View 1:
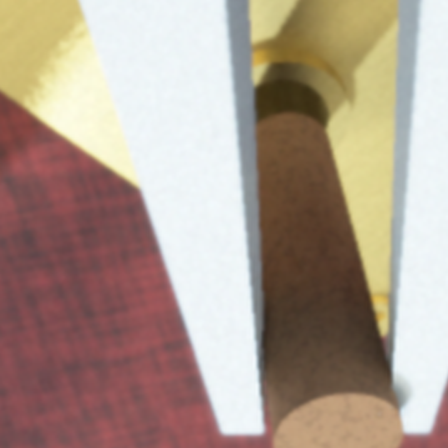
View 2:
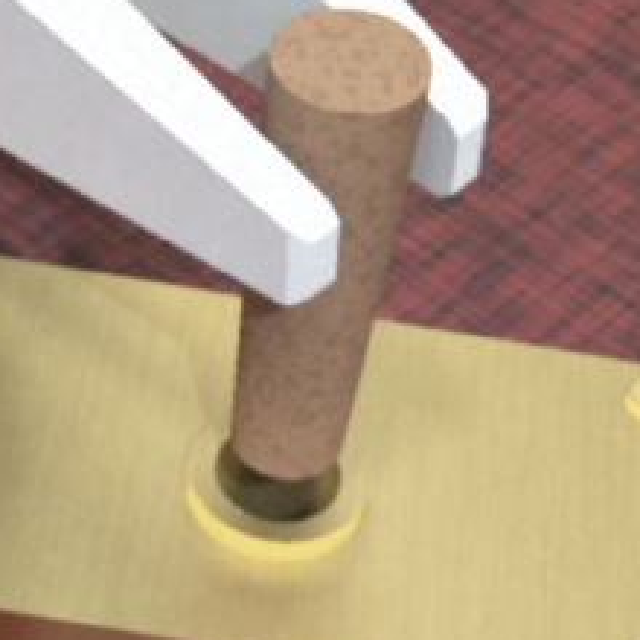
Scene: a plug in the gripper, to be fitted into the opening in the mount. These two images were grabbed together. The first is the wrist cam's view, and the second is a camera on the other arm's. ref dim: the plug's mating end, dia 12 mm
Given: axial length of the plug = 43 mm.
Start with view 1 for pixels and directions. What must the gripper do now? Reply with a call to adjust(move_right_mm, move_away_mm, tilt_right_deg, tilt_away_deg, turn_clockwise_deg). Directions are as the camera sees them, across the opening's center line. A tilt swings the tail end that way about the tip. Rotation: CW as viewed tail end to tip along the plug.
adjust(-0.1, 0.0, 1, 1, 0)

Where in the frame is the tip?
(285, 150)

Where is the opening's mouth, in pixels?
(278, 122)

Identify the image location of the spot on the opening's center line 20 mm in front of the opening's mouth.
(302, 238)

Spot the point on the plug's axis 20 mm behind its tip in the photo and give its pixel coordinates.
(307, 270)

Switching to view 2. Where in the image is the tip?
(286, 435)

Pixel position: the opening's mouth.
(278, 472)

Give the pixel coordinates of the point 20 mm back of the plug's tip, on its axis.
(313, 279)

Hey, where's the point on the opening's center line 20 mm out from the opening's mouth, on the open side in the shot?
(308, 324)

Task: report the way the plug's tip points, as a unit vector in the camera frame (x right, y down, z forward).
[-0.06, 0.59, 0.81]

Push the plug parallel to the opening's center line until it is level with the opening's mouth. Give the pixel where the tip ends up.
(279, 471)

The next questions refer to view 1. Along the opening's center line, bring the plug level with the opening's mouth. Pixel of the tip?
(279, 122)
